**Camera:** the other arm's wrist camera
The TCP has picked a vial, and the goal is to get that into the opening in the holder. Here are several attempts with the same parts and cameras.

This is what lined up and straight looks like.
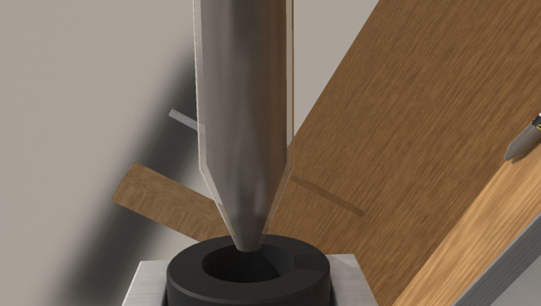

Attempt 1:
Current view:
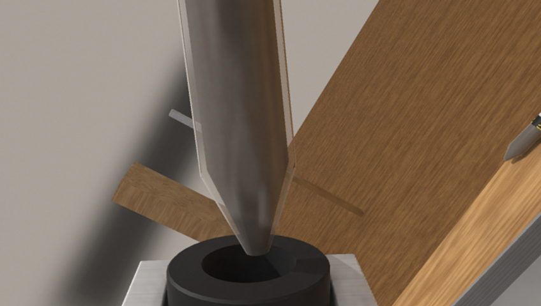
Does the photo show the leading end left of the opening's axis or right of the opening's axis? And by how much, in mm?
right, 1.6 mm

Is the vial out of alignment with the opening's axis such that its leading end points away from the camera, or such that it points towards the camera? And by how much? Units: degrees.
towards, 0.4 degrees

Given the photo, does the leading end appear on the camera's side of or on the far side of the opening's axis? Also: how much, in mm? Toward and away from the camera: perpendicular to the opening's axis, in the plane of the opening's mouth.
camera's side, 1.7 mm
